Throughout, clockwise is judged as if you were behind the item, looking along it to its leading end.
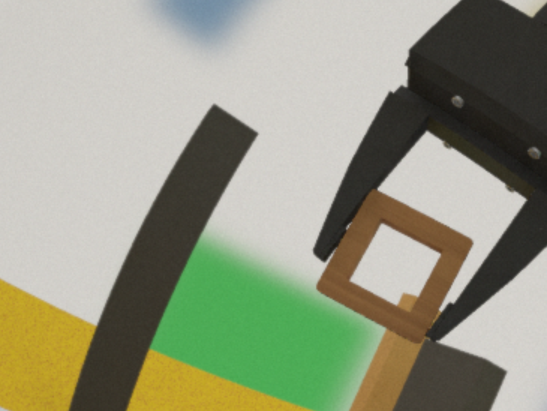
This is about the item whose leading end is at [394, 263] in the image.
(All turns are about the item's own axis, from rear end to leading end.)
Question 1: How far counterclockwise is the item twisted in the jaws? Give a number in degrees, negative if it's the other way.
-8
